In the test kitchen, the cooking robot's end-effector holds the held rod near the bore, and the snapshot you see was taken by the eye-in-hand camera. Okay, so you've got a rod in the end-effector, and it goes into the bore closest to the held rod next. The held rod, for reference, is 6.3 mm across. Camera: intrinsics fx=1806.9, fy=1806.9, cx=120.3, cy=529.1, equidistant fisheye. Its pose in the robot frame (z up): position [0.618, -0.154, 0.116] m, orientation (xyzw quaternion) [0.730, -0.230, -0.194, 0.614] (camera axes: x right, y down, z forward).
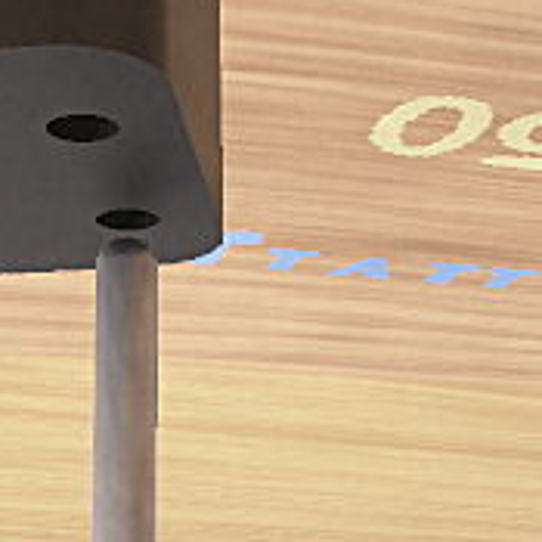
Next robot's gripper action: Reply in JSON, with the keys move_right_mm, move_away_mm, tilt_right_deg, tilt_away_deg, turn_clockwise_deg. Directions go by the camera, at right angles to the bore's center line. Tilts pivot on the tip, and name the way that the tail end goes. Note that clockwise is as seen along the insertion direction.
{"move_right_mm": 0.0, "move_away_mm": 0.0, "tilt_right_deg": 1, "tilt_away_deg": 1, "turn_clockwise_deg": 0}
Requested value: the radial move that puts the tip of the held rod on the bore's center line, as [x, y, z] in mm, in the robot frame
[0.0, 0.0, 0.0]
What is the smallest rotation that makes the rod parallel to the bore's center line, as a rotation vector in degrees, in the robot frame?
[1, 0, 0]
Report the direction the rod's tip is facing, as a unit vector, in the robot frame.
[0.00, -0.02, -1.00]
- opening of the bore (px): (127, 220)
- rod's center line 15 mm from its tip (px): (125, 382)
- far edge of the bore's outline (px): (127, 230)
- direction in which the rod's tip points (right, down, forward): [0.01, -0.98, 0.19]
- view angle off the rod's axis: 70°
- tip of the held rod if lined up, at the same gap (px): (127, 239)
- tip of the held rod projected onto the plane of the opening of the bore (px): (127, 219)
